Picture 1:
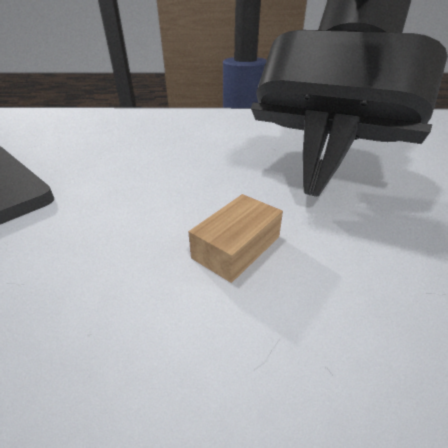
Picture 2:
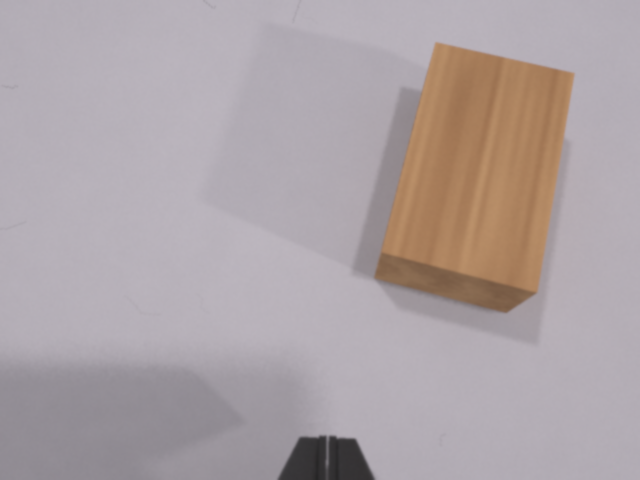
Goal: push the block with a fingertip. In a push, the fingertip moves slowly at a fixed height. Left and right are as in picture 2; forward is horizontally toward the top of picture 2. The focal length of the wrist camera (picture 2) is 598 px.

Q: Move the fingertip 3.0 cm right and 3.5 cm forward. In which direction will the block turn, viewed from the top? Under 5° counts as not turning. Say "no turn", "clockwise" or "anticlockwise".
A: anticlockwise

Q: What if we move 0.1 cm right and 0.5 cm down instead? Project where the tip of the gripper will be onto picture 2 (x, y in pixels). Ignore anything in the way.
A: (330, 450)

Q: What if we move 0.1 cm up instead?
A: (327, 451)

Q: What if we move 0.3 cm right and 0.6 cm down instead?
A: (343, 450)
